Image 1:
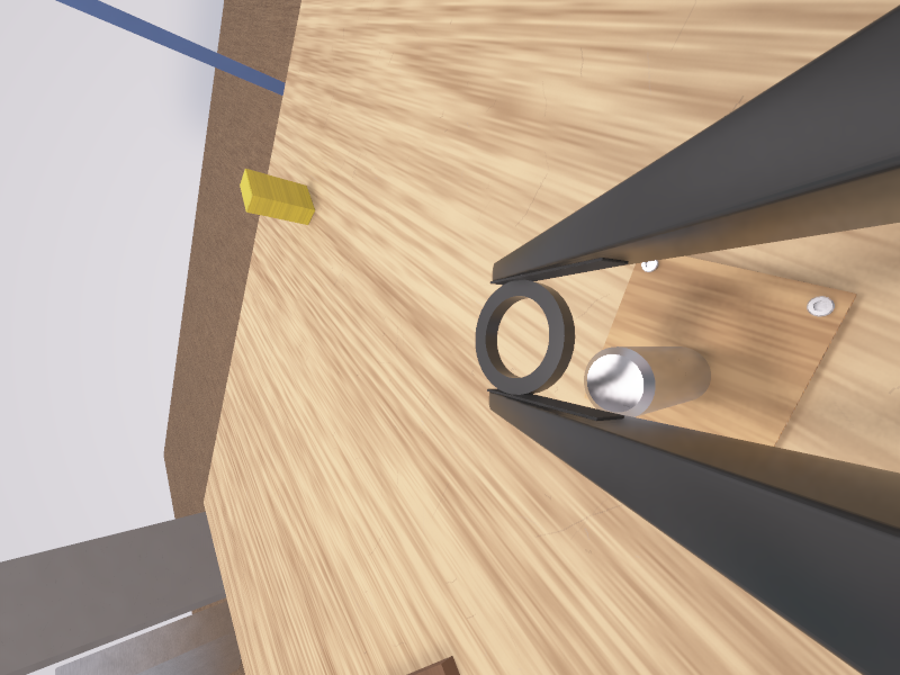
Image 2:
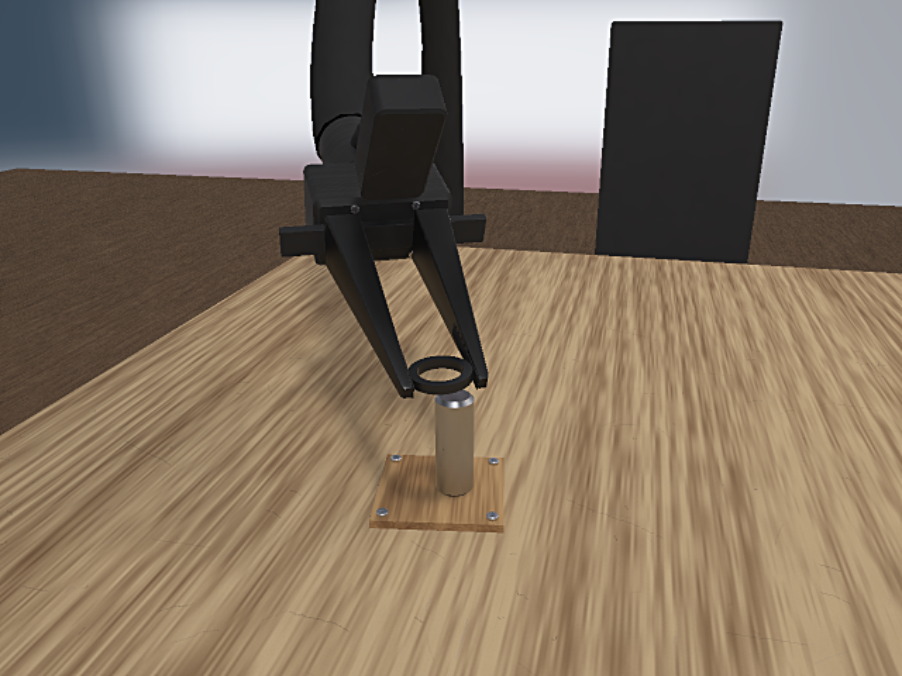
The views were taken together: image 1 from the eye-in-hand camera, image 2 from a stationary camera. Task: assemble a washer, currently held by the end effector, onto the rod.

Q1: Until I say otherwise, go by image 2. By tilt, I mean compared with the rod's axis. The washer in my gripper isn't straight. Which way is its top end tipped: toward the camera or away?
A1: Toward the camera.
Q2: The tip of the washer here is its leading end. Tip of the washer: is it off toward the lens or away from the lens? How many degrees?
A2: Away from the lens, 3.6°
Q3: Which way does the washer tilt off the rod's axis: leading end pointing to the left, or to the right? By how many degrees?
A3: 1.9 degrees right
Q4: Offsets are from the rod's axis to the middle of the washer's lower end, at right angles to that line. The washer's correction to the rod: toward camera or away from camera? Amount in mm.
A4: Away from camera, 18 mm.
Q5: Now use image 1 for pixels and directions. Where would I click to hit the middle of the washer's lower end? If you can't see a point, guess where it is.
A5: (526, 338)
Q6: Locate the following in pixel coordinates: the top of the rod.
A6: (613, 383)
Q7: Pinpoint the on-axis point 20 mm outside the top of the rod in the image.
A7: (573, 388)
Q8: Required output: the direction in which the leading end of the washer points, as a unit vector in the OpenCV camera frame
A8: [0.76, 0.06, 0.64]
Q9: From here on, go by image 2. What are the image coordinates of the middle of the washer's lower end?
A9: (440, 379)
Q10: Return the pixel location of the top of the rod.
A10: (454, 395)
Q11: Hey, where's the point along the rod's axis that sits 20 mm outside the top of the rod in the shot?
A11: (454, 356)
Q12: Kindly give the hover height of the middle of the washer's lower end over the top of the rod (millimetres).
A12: 17
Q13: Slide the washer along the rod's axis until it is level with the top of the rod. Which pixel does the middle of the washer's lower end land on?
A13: (440, 412)
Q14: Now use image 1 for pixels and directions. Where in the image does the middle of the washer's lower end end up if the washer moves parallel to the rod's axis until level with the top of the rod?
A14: (561, 338)
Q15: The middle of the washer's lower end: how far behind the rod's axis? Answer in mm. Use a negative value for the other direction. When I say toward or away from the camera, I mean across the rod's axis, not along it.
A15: 14
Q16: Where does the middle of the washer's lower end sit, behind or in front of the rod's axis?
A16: Behind
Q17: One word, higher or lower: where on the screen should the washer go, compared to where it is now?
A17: lower
